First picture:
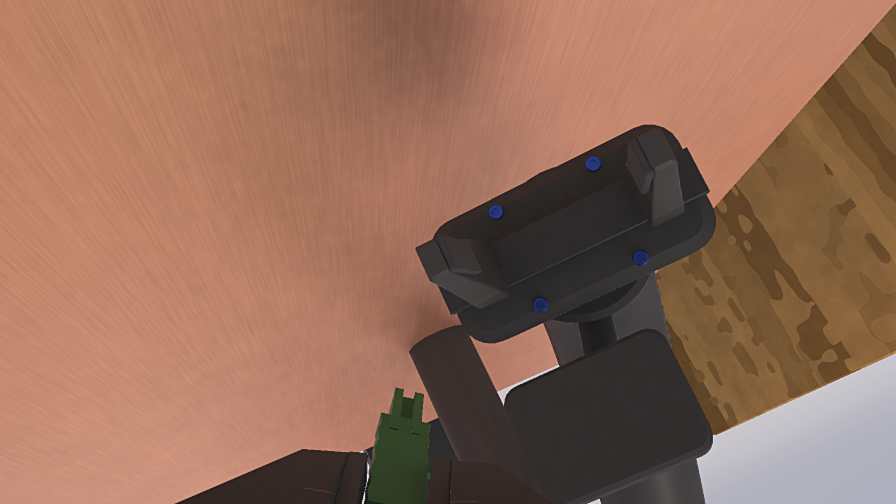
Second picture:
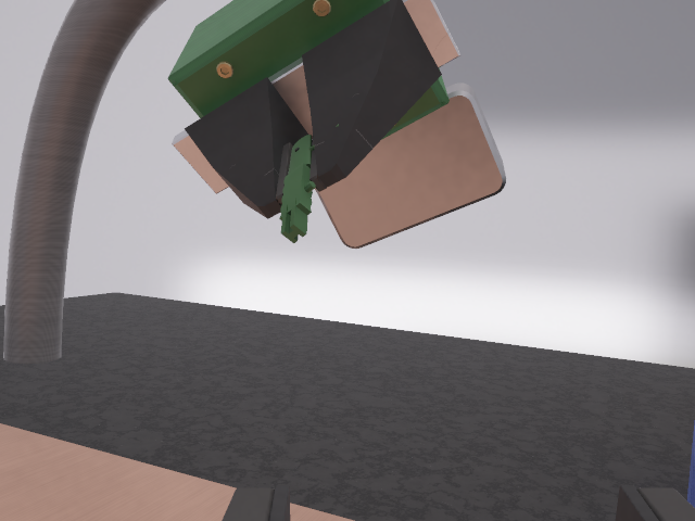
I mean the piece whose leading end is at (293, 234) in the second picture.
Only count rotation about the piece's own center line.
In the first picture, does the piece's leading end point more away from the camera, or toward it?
away

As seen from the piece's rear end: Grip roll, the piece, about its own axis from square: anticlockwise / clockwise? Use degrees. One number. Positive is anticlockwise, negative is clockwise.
-11.2

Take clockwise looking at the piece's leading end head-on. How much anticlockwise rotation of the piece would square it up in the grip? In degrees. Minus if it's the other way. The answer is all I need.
-11.2

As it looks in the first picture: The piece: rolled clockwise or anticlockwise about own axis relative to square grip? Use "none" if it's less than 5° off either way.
clockwise

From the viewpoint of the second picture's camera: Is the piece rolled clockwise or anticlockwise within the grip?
anticlockwise
